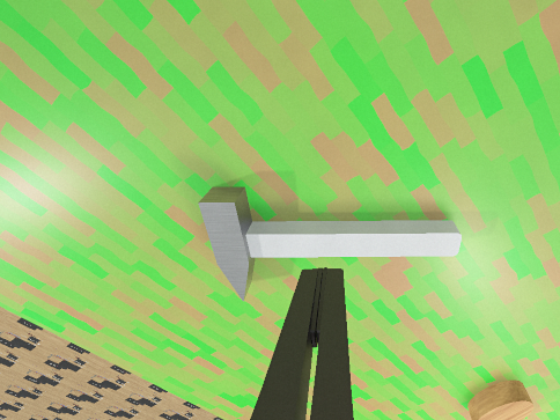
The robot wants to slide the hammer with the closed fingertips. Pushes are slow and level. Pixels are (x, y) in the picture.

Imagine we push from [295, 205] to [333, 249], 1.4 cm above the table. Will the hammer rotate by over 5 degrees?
Yes.
